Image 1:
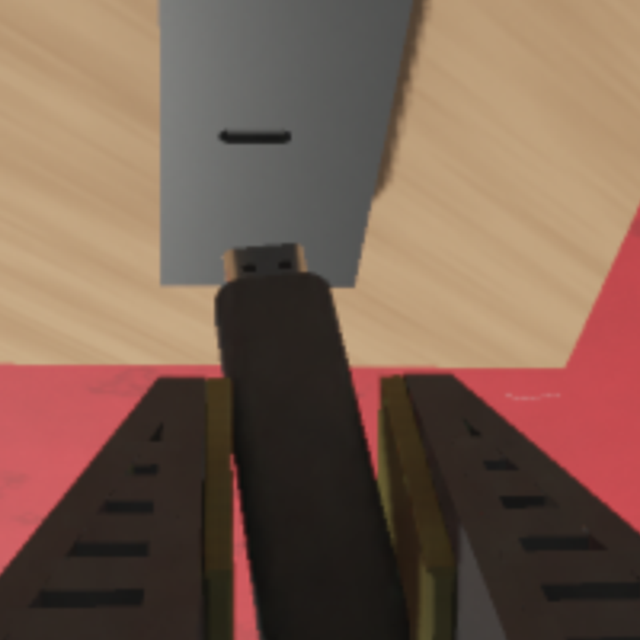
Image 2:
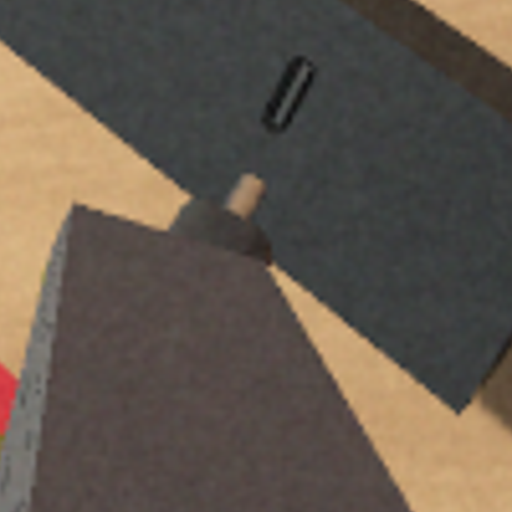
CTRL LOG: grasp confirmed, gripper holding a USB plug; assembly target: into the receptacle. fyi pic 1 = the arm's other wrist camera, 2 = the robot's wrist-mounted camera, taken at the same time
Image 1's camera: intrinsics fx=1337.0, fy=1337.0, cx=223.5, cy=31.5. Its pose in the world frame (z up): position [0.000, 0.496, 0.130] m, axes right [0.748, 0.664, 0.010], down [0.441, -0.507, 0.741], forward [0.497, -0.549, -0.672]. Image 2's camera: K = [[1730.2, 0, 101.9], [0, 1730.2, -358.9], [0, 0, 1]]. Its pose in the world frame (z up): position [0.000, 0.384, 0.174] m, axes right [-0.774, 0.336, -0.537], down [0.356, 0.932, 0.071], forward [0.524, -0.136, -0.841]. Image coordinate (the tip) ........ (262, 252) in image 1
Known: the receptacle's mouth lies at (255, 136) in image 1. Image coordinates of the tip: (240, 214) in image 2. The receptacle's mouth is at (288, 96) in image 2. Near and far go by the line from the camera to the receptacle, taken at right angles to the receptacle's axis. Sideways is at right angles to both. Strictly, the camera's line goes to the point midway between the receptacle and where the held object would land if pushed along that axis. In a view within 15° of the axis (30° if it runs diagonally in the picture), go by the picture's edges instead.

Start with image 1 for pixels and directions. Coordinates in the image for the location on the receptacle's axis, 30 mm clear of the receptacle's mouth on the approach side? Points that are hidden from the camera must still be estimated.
(262, 371)

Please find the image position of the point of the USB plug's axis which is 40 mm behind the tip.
(329, 607)

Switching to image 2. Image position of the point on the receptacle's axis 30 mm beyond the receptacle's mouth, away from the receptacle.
(115, 209)

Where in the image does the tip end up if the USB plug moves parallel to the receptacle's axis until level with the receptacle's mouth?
(343, 137)

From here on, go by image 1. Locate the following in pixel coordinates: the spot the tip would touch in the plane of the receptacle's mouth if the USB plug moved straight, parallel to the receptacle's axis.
(257, 102)

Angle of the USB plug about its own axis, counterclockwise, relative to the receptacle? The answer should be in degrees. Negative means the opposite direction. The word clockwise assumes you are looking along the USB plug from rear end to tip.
2.5

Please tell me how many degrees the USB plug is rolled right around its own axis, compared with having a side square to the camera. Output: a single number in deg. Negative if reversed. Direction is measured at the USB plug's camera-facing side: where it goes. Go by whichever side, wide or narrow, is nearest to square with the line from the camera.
7.4

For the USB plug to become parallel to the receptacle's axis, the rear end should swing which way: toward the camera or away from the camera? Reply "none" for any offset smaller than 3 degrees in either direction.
Away

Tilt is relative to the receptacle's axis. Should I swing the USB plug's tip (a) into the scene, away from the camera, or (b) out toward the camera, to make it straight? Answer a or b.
b

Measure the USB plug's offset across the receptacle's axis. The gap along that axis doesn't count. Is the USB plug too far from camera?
No

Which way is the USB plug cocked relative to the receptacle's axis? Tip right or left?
Left

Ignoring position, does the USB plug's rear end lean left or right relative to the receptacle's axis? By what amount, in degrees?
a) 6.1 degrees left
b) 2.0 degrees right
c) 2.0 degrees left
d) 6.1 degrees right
d

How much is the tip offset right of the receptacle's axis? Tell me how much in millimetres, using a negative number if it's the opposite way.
0.4

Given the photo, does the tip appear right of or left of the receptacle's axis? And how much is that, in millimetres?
Right, 0.4 mm

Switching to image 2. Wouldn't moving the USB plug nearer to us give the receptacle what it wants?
No

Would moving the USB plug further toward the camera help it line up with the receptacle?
No

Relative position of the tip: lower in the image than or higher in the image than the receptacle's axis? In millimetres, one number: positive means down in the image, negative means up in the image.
5.7

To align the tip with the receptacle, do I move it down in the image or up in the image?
Up
